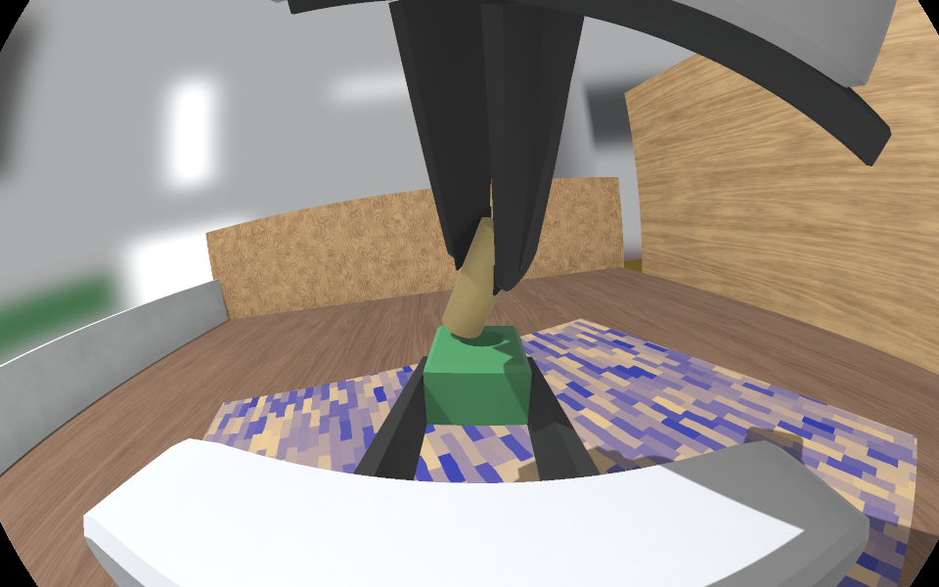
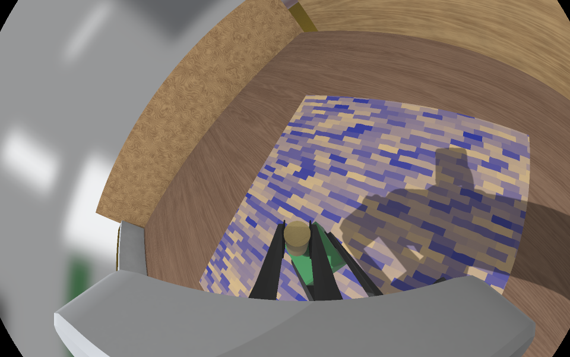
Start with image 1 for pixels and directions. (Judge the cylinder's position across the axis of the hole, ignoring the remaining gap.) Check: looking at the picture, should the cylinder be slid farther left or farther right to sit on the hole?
Farther right
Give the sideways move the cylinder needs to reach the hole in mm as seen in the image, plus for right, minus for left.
+7 mm
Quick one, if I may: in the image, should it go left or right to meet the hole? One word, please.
right
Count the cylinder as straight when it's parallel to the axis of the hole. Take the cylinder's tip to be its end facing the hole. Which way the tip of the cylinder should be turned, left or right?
It should be turned to the right.
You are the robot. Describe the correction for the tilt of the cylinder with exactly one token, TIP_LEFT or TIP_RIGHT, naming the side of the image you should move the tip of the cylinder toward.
TIP_RIGHT
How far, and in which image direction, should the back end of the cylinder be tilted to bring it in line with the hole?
21° to the left
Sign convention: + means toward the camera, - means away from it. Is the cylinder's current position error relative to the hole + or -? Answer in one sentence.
The error is -.
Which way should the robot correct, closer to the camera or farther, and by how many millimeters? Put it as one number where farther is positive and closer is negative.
-4 mm
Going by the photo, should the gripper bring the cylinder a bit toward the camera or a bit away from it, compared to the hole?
A bit toward the camera, 4 mm.
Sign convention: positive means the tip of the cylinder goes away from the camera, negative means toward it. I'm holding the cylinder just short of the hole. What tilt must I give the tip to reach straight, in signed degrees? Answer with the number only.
-15
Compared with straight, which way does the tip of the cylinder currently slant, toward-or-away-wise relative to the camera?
Away from the camera
